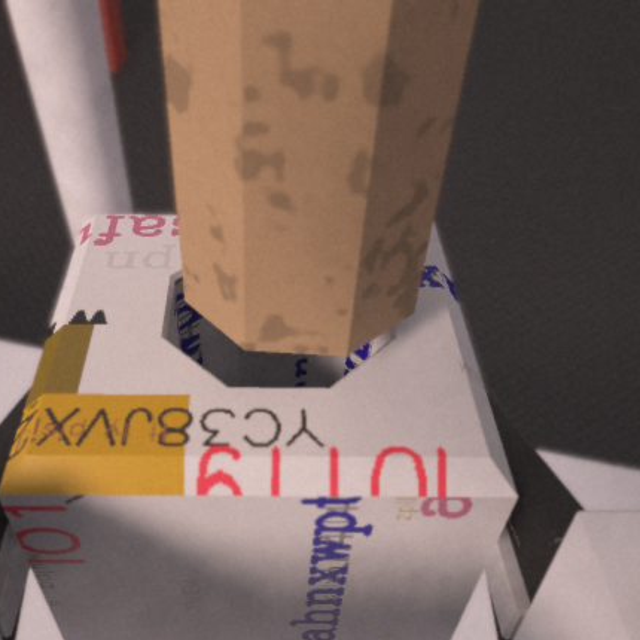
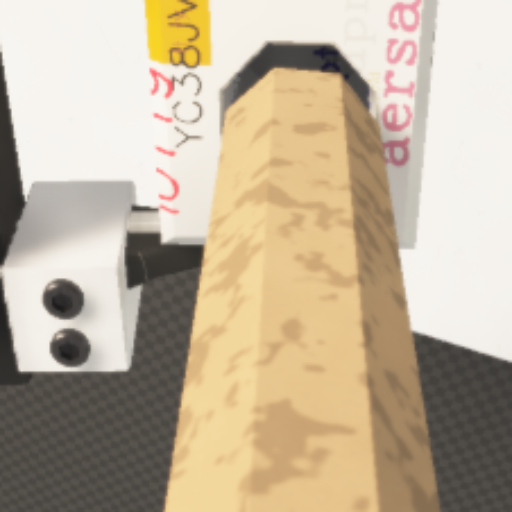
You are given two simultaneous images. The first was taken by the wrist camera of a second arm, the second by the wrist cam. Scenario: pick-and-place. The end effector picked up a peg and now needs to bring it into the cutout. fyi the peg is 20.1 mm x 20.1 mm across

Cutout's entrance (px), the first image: (277, 305)
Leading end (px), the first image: (300, 278)
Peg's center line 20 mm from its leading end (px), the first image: (312, 57)
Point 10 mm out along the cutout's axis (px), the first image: (280, 215)
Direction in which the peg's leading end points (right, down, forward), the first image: [0.00, 0.72, 0.69]
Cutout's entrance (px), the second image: (299, 126)
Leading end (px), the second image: (300, 149)
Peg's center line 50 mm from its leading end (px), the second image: (300, 340)
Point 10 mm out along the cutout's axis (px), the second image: (297, 154)
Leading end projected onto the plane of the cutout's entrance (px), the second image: (300, 140)
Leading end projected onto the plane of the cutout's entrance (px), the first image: (298, 303)
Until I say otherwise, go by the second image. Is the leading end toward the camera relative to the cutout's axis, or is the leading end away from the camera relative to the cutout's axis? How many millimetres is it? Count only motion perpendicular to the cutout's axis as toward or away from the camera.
Away, 2.0 mm
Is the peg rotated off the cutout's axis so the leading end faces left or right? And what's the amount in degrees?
Left, 1°
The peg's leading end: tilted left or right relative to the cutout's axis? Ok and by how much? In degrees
Left, 1°
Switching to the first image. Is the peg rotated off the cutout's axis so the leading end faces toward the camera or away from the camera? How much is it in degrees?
Toward, 1°
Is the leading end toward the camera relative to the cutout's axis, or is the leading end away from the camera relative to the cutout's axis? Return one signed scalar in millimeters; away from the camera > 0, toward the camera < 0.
0.3
